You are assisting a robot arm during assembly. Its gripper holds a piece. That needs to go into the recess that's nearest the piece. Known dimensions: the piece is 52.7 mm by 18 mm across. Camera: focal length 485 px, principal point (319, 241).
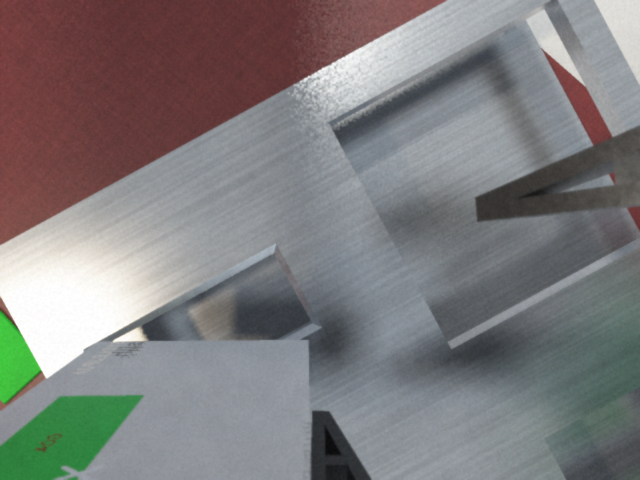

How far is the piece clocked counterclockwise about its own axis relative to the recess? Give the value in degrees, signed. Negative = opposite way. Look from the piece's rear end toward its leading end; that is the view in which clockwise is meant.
-29
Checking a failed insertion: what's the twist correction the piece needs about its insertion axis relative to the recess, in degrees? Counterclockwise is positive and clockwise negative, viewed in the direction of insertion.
29°
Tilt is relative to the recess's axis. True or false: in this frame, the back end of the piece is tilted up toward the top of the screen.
False
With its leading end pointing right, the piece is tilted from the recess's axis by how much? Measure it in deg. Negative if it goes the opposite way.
-2
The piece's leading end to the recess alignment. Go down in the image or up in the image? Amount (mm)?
up, 7 mm
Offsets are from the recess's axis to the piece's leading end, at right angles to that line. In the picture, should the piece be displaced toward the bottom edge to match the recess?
No
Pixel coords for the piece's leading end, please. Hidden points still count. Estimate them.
(205, 373)
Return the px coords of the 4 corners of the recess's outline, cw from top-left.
(92, 352), (273, 253), (312, 324), (131, 423)
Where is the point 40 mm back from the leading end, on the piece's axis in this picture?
(157, 460)
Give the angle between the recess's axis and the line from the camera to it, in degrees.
18°
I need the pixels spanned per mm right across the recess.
3.6
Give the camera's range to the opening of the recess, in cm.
14.0 cm
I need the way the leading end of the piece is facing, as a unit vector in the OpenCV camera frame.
[-0.03, -0.10, 0.99]
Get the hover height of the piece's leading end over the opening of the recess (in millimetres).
10 mm
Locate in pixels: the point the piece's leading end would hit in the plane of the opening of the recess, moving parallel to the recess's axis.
(214, 363)
